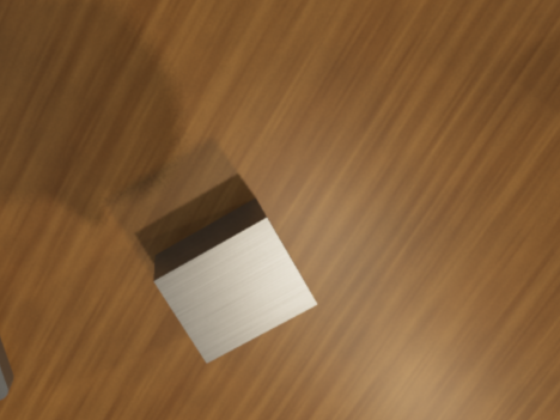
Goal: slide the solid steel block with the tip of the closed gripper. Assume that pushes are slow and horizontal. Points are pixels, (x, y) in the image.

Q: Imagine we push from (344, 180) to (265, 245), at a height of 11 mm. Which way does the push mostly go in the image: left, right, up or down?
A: left

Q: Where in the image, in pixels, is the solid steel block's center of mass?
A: (231, 278)

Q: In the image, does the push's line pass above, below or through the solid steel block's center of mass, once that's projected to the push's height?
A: Through it

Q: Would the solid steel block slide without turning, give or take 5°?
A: Yes
